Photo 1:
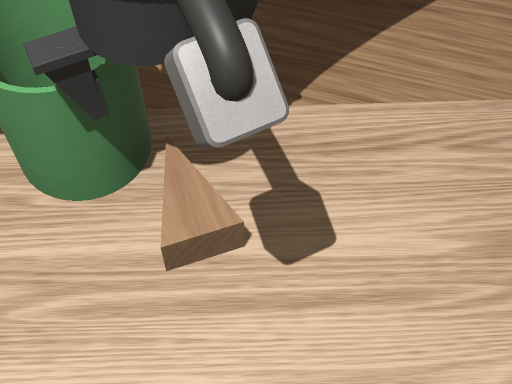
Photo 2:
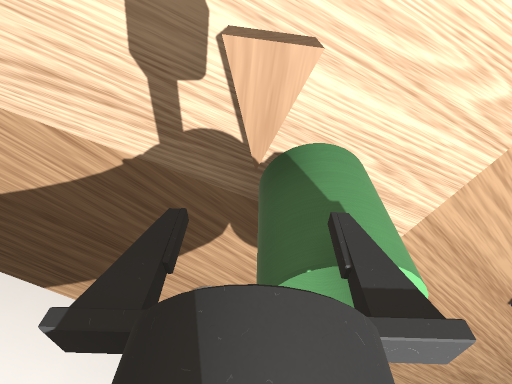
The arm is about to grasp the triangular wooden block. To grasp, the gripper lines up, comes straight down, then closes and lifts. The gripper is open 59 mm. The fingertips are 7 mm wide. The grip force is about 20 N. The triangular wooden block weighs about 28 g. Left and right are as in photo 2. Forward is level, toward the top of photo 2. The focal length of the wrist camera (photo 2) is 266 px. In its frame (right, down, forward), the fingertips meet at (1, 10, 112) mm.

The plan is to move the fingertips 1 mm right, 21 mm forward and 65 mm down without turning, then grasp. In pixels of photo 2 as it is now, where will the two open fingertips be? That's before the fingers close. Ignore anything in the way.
(209, 105) and (315, 107)

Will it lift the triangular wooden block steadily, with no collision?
Yes

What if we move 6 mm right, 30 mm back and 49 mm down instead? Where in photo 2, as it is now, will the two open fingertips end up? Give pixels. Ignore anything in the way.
(222, 193) and (315, 195)

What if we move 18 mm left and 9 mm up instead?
(137, 229) and (287, 233)

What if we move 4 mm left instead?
(178, 213) and (318, 217)

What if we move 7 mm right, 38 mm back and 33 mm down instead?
(221, 221) and (318, 223)

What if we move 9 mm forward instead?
(184, 197) and (332, 201)

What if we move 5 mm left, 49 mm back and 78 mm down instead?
(214, 188) and (291, 190)

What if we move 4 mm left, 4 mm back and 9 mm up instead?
(175, 236) and (321, 240)

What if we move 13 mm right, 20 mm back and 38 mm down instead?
(230, 194) and (333, 197)
